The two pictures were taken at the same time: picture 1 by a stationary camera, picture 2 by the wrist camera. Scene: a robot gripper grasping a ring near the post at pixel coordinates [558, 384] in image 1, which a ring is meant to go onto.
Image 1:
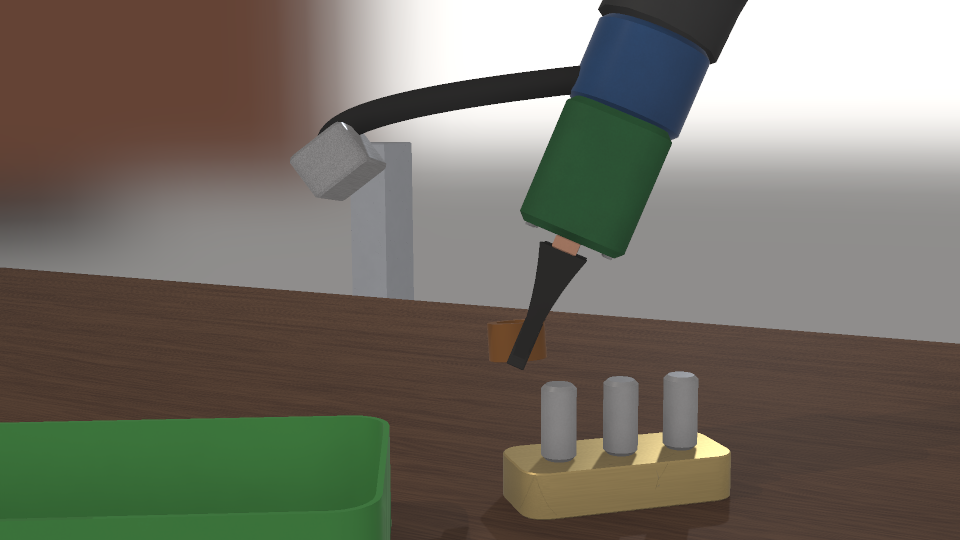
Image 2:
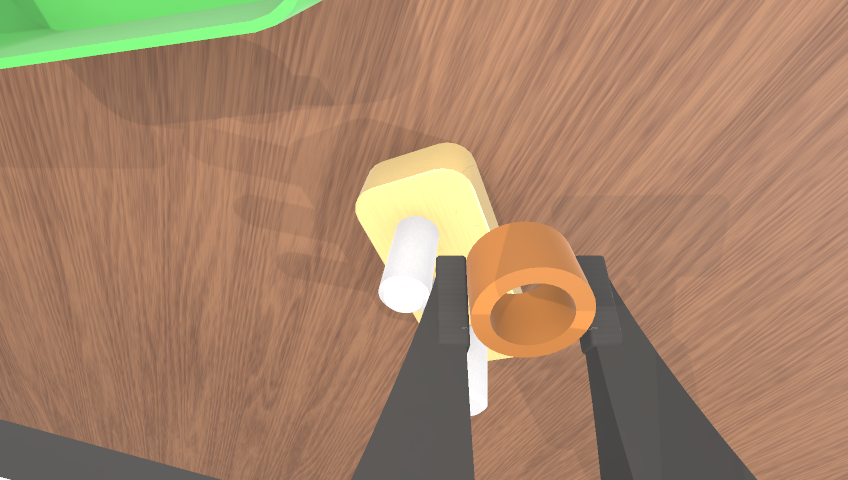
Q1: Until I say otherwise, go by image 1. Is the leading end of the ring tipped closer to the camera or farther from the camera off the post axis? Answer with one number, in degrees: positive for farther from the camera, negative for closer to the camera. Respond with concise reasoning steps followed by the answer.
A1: If it were straight, the ring would be seen about 78° from end-on
It's seen about 84° from end-on
Its rear end leans 84 - 78 = 6° farther from the camera, so its leading end points closer to the camera
=> -6
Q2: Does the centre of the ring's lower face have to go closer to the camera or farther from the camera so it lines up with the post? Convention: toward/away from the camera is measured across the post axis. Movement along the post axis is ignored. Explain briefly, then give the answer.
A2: Image 1: leading end at (518, 359), post at (558, 384)
Image 2: leading end at (518, 266), post at (403, 299)
Let g be the gap along the axis, d the offset away from image 1's camera, and s the offset to the right in image 1
s ≈ -19.9 mm
In image 1 it looks 12.2 mm out along the axis: 0.97 g + 0.24 d = 12.2
In image 2 it looks 28.7 mm across the axis (right is positive): 0.97 d + 0.22 s = 28.7
Solving: g = 4.1 mm, d = 34.1 mm
=> closer
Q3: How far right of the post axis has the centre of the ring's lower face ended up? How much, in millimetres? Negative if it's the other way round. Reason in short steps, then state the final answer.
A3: Leading end at (518, 359), post at (558, 384)
Gap along the axis ≈ 4.4 mm
Pushed straight on, it lands at (518, 367)
Its miss has a component of 40.9 px left
Scale that way ≈ 2.06 px/mm
Offset = 40.9 / 2.06 = 19.9 mm
=> -19.9
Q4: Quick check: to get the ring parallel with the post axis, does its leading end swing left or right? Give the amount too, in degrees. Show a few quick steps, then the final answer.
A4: Leading end at (518, 359)
10 mm back along its center line: (516, 339)
If it were straight, that would be at (518, 339)
The difference has a component of 1.3 px left
At about 2.0 px/mm, that's 1.3 / 2.0 = 0.6 mm
Its rear end leans asin(0.6 / 10) = 3° that way, so its leading end points right
=> left, 3°
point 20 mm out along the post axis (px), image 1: (559, 342)
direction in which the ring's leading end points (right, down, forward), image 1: [0.06, 1.00, 0.02]
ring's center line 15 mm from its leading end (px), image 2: (529, 304)
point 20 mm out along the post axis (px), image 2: (391, 351)
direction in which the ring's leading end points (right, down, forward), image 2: [0.00, -0.55, 0.84]
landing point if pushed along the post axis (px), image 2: (517, 255)
